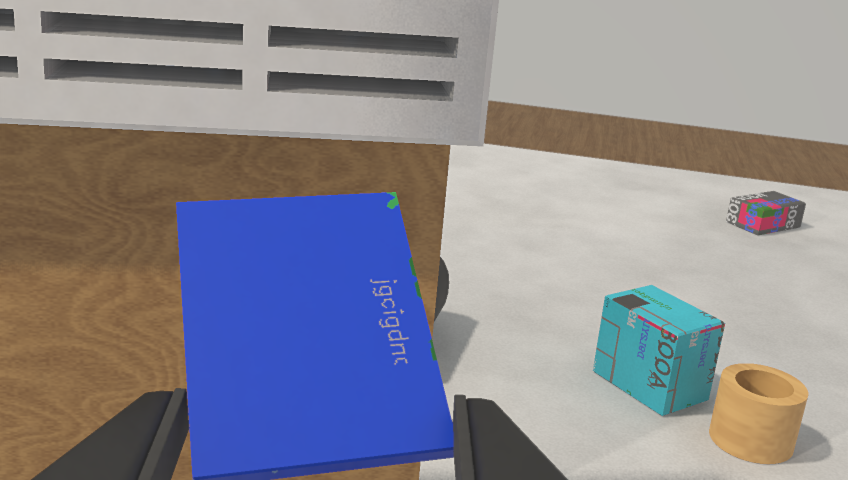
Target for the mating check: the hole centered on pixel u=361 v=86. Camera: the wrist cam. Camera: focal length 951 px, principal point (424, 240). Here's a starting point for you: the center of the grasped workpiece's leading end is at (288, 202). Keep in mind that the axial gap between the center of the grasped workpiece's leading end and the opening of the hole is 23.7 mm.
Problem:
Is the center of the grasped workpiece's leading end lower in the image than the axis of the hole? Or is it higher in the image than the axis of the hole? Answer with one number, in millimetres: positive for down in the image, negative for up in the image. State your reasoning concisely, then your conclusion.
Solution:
Leading end at (288, 202), hole at (361, 86)
Gap along the axis ≈ 23.7 mm
Pushed straight in, it lands at (291, 143)
Its miss has a component of 55.0 px down in the image
Scale that way ≈ 7.38 px/mm
Offset = 55.0 / 7.38 = 7.5 mm
Answer: 7.5
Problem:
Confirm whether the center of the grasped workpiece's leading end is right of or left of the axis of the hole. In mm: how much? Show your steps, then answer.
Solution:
Leading end at (288, 202), hole at (361, 86)
Gap along the axis ≈ 23.7 mm
Pushed straight in, it lands at (291, 143)
Its miss has a component of 72.7 px left
Scale that way ≈ 7.58 px/mm
Offset = 72.7 / 7.58 = 9.6 mm
Answer: Left, 9.6 mm
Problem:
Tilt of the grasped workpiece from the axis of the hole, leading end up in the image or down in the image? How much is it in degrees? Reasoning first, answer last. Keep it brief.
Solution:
Leading end at (288, 202)
30 mm back along its center line: (326, 448)
If it were straight, that would be at (282, 323)
The difference has a component of 151.8 px down in the image
At about 10.1 px/mm, that's 151.8 / 10.1 = 15.0 mm
Its tail end leans asin(15.0 / 30) = 30° that way, so its leading end points up in the image
Answer: Up, 30°
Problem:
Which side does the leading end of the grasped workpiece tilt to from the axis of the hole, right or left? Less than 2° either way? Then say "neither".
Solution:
Left
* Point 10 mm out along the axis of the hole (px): (366, 104)
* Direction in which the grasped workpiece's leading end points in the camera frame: [-0.20, -0.78, 0.60]
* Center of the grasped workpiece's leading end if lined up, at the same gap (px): (373, 133)
